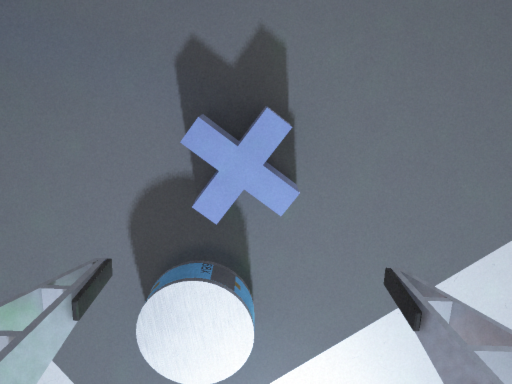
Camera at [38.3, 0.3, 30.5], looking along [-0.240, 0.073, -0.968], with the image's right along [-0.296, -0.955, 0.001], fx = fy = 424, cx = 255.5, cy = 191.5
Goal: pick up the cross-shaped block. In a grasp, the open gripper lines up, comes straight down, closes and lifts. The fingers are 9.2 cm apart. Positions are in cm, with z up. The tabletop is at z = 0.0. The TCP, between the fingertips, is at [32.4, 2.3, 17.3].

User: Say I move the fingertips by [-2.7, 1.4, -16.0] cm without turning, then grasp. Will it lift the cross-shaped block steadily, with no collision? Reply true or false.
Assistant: false

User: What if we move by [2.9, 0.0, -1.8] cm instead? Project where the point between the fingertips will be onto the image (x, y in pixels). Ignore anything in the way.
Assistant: [225, 180]

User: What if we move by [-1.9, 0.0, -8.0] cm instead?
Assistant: [261, 238]

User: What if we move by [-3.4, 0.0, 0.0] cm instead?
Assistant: [276, 354]
